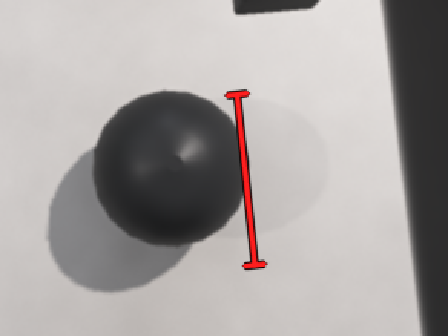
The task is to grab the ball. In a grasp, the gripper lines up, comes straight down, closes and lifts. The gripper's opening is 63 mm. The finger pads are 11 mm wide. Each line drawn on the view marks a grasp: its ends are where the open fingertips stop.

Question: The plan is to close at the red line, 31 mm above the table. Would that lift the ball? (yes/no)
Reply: no
